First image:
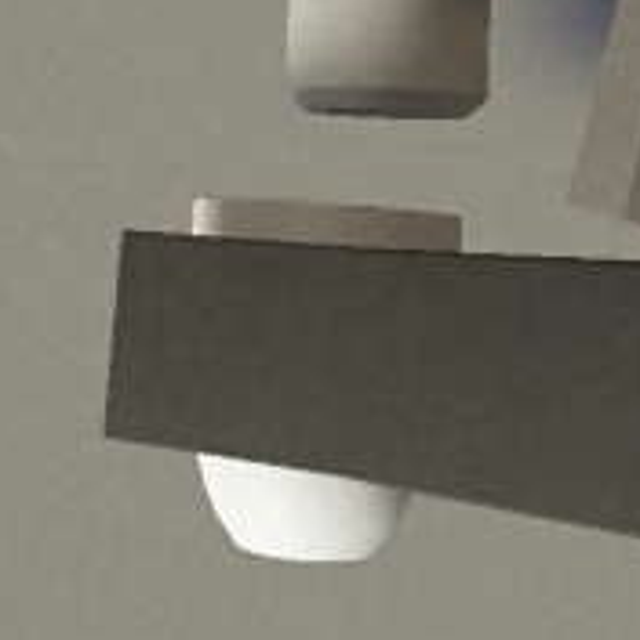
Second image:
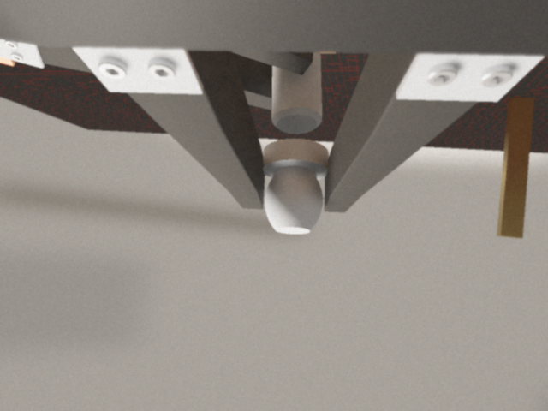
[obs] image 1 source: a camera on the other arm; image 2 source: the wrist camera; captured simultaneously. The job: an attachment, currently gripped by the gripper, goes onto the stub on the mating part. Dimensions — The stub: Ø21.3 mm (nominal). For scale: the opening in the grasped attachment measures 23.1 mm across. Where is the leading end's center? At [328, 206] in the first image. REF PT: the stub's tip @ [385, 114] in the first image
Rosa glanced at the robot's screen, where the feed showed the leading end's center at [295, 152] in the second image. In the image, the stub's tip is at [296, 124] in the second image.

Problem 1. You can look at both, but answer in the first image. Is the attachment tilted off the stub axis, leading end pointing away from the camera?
Yes
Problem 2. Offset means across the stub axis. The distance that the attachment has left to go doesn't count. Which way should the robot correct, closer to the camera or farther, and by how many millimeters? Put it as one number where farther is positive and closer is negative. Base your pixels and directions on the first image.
-2 mm
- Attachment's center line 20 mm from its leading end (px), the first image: [315, 399]
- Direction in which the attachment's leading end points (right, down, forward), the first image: [0.08, -0.98, 0.16]
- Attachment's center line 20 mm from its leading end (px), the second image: [294, 196]
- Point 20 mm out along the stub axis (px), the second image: [297, 168]
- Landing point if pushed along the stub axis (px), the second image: [295, 131]
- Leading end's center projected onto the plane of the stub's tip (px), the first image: [332, 113]
